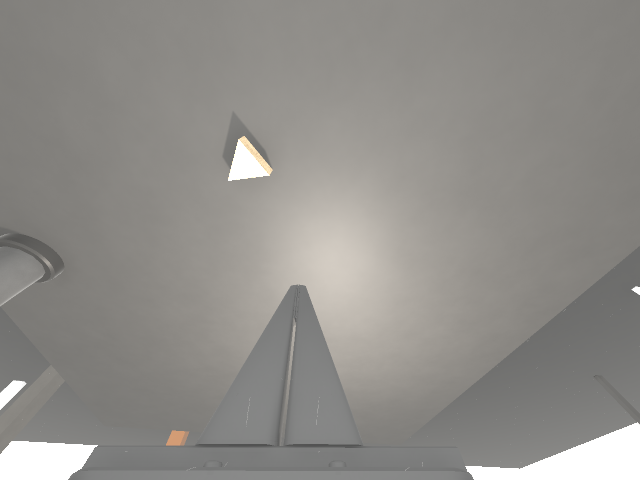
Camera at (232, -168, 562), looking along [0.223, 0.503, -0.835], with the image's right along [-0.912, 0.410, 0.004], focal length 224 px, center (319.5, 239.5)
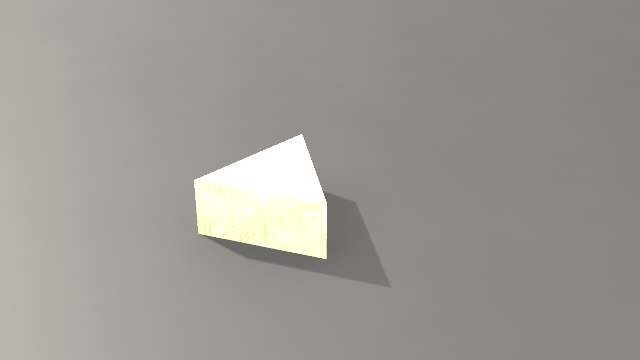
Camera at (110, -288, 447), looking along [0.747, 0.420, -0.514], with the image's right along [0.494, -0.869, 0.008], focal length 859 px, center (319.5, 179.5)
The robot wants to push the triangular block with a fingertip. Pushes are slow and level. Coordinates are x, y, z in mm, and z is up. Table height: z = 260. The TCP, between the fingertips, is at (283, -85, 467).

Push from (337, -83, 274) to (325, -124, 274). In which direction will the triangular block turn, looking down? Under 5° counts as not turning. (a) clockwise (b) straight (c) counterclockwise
c
